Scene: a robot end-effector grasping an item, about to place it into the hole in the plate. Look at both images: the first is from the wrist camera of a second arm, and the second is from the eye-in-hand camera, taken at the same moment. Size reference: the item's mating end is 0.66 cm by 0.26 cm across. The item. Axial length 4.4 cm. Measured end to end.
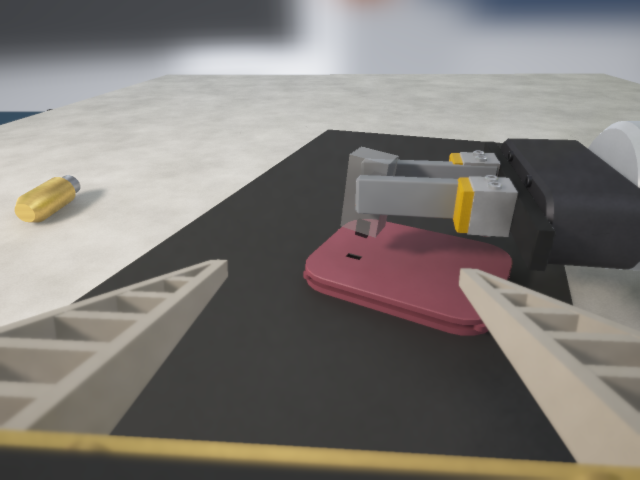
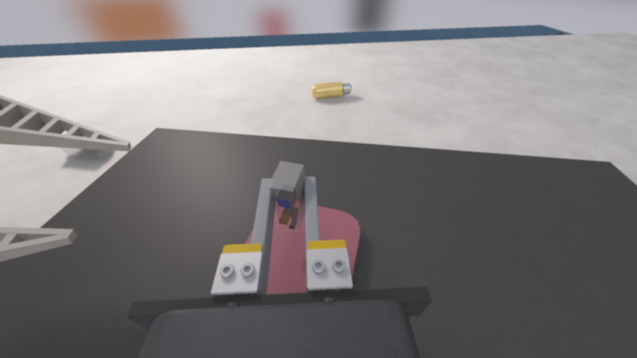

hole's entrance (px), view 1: (353, 256)
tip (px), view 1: (361, 235)
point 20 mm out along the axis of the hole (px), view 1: (354, 222)
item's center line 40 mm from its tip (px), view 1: (373, 162)
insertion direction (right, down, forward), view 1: [0.02, 0.88, 0.48]
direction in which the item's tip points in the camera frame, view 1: [-0.08, 0.84, 0.53]
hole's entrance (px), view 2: (293, 224)
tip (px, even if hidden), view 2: (295, 218)
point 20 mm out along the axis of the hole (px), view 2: (291, 205)
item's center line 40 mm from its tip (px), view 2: (287, 179)
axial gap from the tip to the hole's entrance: 11.3 mm
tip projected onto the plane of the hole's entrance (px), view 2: (296, 227)
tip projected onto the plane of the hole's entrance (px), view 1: (360, 254)
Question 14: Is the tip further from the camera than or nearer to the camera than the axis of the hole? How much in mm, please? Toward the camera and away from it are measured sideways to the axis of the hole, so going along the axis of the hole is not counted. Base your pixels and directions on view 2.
nearer, 3.7 mm
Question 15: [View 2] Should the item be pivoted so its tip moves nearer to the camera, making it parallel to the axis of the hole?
yes
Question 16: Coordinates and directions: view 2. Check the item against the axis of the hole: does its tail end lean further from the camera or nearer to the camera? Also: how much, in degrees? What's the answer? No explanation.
nearer, 6.0°
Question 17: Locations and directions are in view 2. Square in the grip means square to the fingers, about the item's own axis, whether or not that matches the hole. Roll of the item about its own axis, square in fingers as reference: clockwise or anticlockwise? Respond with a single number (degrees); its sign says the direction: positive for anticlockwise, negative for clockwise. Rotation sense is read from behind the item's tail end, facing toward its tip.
-17.6
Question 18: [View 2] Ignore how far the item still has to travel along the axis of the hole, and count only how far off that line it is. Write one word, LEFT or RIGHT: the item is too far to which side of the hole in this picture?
RIGHT
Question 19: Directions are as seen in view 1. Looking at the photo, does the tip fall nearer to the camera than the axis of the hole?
no
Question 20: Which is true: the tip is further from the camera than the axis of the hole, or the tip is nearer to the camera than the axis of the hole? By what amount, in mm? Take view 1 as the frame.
further, 2.2 mm
